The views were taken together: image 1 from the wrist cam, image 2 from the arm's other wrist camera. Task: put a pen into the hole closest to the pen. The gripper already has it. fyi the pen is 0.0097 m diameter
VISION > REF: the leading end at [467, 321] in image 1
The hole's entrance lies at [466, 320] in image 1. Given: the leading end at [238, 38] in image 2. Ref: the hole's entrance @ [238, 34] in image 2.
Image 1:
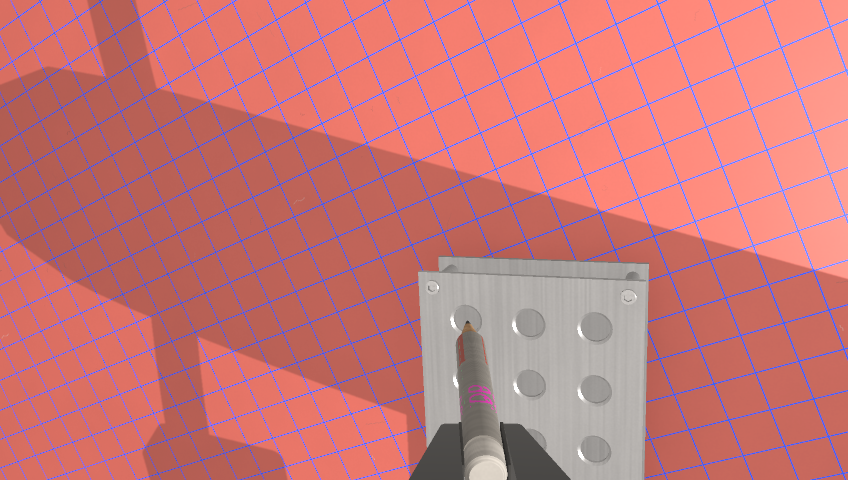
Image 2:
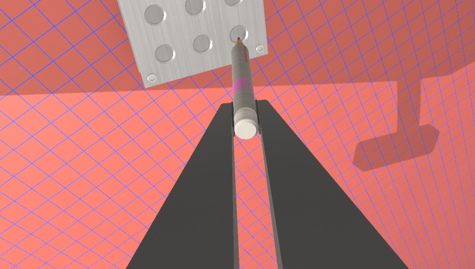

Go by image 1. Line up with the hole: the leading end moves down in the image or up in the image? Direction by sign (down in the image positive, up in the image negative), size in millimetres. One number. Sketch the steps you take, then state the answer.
Leading end at [467, 321], hole at [466, 320]
Gap along the axis ≈ 3.2 mm
Pushed straight in, it lands at [469, 319]
Its miss has a component of 1.7 px up in the image
Scale that way ≈ 2.61 px/mm
Offset = 1.7 / 2.61 = 0.7 mm
Answer: 0.7
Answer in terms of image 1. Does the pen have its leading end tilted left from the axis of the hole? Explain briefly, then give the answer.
Leading end at [467, 321]
50 mm back along its center line: [474, 380]
If it were straight, that would be at [421, 375]
The difference has a component of 51.5 px right
At about 3.28 px/mm, that's 51.5 / 3.28 = 15.7 mm
Its tail end leans asin(15.7 / 50) = 18° that way, so its leading end points left
Answer: yes
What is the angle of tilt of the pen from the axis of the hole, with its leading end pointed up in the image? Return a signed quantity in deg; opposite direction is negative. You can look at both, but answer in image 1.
1
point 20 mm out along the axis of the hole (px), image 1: [449, 338]
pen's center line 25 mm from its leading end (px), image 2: [240, 54]
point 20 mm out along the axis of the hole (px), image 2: [251, 46]
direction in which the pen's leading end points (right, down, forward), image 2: [-0.04, -0.57, 0.82]
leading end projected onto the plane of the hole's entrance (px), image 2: [236, 36]
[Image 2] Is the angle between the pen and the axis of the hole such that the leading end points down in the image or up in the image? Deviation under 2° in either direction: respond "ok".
ok
